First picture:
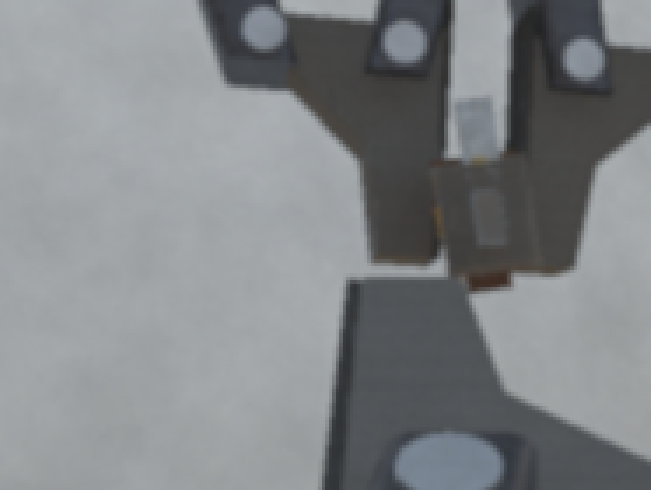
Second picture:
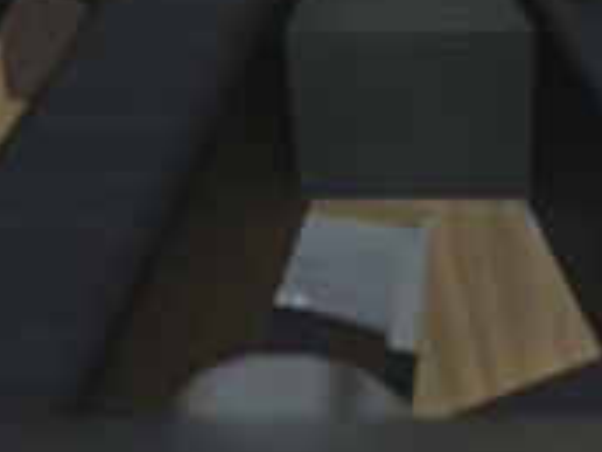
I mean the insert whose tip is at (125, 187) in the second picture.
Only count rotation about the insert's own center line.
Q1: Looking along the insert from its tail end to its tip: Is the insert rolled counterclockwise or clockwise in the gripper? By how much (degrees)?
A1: Clockwise, 13.1°
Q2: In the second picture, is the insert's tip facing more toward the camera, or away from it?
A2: Away
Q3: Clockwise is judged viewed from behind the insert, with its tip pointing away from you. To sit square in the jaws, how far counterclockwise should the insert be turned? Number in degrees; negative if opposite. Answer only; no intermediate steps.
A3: +13.1
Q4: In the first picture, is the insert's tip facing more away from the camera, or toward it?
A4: Toward
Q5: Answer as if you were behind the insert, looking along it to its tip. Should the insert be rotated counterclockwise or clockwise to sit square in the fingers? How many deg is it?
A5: Counterclockwise, 13.1°
